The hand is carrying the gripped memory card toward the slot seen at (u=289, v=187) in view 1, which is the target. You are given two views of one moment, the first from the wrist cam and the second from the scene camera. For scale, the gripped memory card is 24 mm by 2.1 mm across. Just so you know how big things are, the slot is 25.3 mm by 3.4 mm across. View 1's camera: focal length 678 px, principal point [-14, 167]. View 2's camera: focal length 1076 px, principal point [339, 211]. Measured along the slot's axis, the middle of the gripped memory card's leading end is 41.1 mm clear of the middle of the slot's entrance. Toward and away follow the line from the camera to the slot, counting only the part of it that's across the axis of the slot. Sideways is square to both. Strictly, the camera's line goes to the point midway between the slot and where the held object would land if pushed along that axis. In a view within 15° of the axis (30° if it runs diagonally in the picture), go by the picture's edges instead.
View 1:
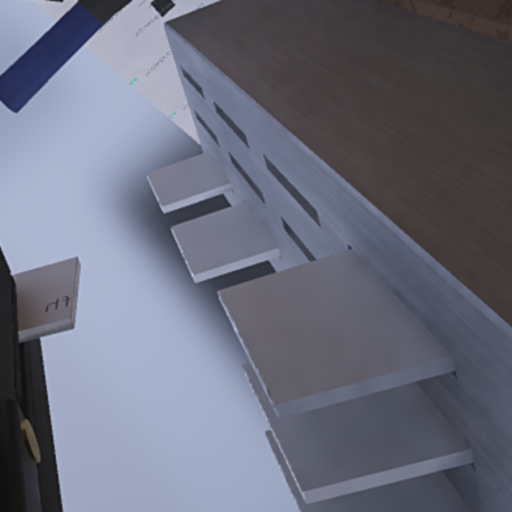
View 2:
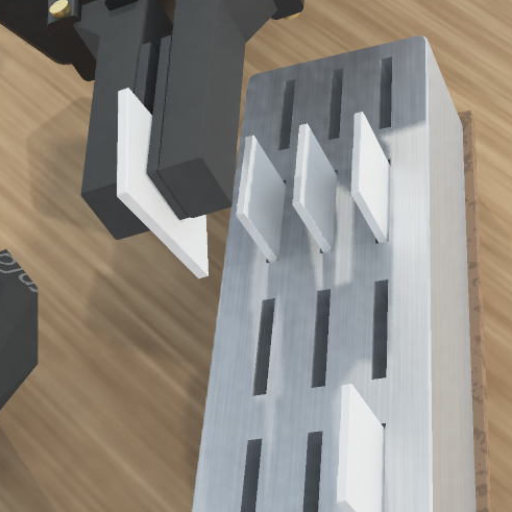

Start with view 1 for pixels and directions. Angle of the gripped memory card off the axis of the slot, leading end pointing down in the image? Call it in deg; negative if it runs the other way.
2.8

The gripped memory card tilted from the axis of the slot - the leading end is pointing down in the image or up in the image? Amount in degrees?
down, 2.8°

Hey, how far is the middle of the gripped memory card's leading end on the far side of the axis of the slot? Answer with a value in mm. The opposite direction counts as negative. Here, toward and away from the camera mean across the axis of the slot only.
-1.5

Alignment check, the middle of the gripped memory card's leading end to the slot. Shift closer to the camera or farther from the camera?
farther

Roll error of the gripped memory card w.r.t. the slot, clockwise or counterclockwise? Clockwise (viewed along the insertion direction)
counterclockwise

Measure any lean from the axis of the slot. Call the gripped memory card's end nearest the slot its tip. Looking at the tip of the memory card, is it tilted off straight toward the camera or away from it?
Toward

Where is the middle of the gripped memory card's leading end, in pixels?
[76, 289]

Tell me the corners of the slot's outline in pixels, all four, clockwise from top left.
[262, 153], [316, 210], [321, 228], [267, 168]

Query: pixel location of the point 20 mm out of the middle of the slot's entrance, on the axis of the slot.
[178, 224]

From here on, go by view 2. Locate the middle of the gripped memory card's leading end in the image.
[202, 227]

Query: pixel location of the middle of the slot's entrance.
[264, 345]

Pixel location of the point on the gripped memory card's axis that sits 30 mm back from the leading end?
[127, 145]

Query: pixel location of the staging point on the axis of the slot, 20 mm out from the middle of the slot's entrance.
[227, 300]

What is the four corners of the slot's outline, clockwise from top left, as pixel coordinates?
[262, 300], [275, 298], [266, 394], [252, 396]

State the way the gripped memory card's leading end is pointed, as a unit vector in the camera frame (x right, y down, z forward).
[0.35, 0.50, 0.79]

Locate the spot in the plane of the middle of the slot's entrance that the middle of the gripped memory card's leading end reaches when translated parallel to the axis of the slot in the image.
[280, 328]

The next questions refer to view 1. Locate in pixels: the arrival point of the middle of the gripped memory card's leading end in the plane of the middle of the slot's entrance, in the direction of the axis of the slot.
[302, 215]

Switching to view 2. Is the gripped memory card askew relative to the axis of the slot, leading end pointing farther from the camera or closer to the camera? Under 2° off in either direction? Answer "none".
farther

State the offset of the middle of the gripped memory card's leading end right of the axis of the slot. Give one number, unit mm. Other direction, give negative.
5.3

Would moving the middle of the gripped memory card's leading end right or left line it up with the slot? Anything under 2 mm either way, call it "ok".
left
